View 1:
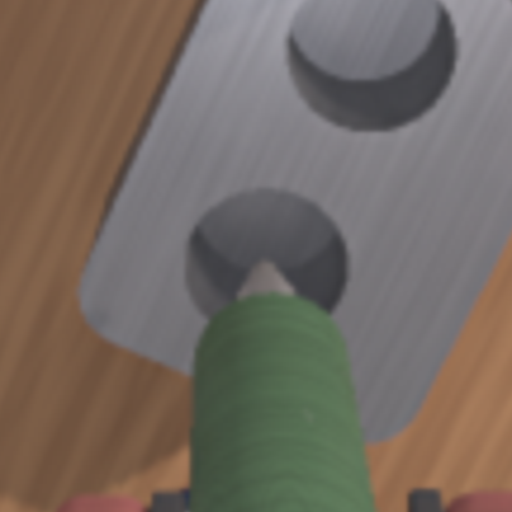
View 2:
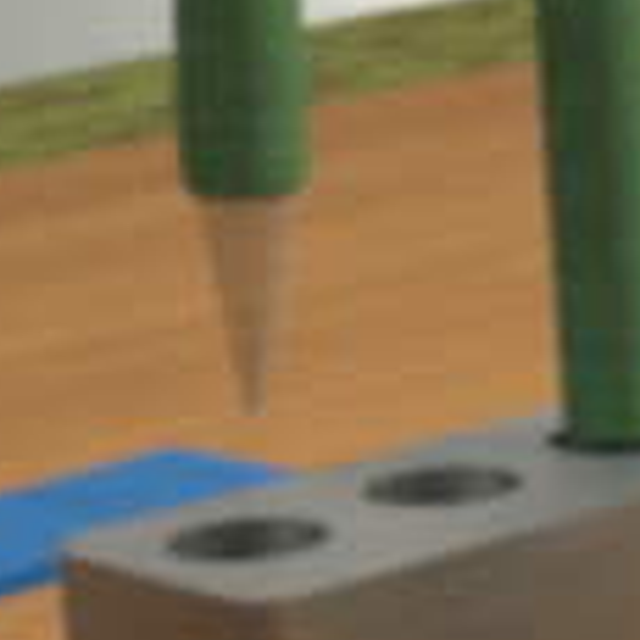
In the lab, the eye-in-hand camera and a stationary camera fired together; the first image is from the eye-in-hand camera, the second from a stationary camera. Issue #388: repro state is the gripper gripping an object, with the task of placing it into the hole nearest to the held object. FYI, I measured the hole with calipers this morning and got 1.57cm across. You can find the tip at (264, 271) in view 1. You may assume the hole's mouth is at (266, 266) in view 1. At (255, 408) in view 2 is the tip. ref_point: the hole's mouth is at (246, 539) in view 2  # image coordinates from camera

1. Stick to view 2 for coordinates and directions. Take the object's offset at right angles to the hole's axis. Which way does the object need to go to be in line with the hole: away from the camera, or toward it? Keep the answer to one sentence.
It needs to go toward the camera.
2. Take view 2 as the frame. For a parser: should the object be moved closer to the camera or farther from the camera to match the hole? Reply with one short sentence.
It should be moved closer to the camera.
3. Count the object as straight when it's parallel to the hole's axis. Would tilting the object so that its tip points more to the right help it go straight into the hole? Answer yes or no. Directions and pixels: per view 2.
yes
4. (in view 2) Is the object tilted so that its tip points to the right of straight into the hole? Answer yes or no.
no
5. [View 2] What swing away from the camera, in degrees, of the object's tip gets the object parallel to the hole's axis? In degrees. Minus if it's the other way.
-1
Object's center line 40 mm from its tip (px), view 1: (278, 467)
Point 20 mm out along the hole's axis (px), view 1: (263, 344)
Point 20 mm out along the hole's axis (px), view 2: (230, 328)
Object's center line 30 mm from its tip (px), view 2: (241, 92)
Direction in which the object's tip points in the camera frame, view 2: [0.04, 0.99, 0.10]
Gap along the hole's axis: 1.16 cm
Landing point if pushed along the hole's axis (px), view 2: (264, 529)
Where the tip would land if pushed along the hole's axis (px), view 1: (265, 230)
